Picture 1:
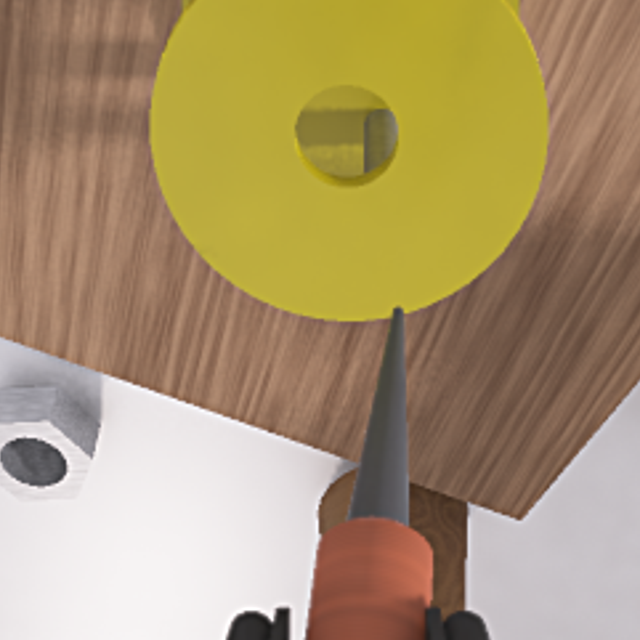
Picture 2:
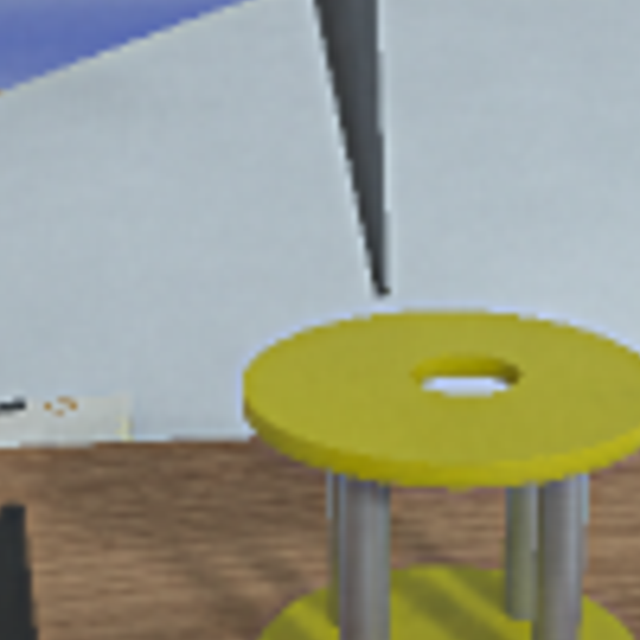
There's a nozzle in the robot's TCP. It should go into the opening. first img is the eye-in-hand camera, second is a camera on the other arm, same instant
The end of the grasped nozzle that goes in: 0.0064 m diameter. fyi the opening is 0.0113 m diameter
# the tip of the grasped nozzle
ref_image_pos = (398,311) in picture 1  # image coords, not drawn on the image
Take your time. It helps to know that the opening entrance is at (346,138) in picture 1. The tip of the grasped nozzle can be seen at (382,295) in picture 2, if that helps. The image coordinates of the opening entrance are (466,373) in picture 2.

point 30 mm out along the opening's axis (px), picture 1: (344,302)
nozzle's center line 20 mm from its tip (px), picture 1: (385,445)
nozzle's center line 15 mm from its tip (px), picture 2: (362,137)
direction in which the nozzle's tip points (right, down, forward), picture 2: [0.11, 0.91, 0.41]
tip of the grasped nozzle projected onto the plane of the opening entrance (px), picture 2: (382,416)
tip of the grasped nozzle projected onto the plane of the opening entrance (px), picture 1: (395,249)
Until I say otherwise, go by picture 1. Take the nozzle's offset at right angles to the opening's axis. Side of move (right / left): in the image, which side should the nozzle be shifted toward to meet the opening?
Left
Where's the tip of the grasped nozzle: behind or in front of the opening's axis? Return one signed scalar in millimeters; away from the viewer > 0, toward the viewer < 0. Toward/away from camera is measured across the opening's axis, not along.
13
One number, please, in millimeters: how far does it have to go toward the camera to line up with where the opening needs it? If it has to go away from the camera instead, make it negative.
+13 mm
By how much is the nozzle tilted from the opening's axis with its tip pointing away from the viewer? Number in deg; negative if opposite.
-5
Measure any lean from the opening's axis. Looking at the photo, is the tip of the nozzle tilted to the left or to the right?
To the right.
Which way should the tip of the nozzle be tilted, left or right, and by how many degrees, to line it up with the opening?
Left, 5 degrees
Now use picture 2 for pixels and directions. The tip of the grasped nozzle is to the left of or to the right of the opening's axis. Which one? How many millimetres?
8 mm left
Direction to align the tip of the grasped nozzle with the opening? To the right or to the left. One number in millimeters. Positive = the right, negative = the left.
8
